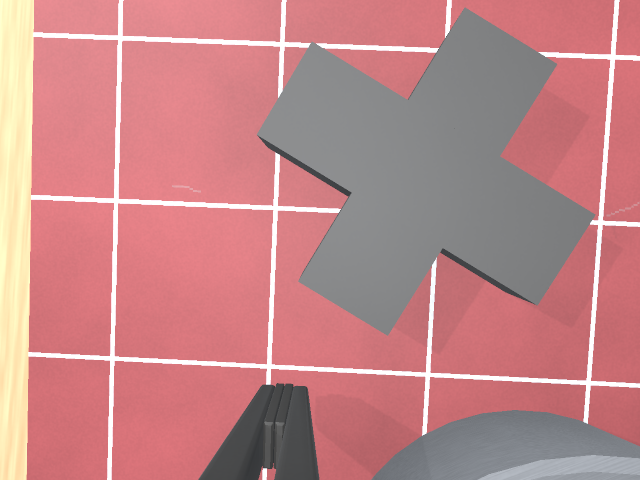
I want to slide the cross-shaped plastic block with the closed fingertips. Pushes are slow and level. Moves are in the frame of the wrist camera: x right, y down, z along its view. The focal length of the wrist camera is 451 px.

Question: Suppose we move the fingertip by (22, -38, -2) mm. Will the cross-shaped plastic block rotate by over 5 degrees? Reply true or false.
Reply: false

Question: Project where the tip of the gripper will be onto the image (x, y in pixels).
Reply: (371, 255)

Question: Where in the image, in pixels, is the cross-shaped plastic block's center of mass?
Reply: (417, 178)

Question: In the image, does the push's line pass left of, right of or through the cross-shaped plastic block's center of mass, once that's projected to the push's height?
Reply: Through it
